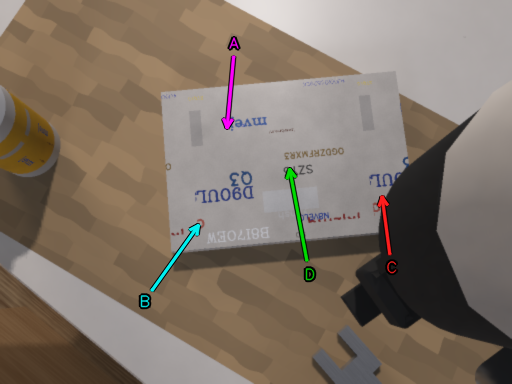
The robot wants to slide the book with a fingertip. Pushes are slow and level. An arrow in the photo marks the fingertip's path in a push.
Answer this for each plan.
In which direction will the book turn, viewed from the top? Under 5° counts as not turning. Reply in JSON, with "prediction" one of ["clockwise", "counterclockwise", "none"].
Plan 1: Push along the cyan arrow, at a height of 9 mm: {"prediction": "clockwise"}
